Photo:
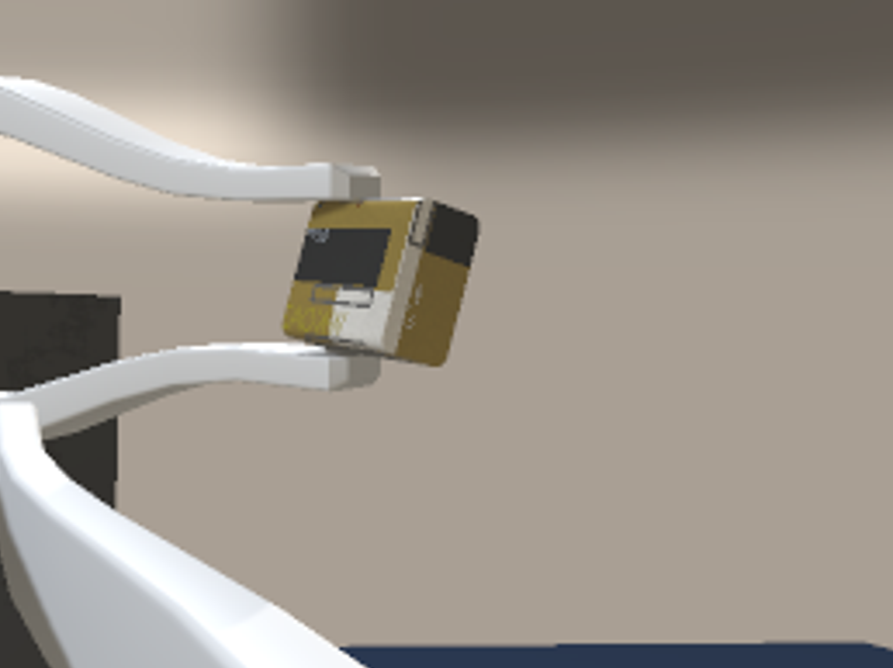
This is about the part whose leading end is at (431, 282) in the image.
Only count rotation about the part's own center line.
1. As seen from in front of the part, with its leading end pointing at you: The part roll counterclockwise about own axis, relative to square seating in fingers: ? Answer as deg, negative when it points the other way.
-17
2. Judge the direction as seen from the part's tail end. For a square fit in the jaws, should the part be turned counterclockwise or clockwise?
clockwise
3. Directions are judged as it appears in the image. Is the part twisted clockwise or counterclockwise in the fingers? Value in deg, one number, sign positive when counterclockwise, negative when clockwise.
-17
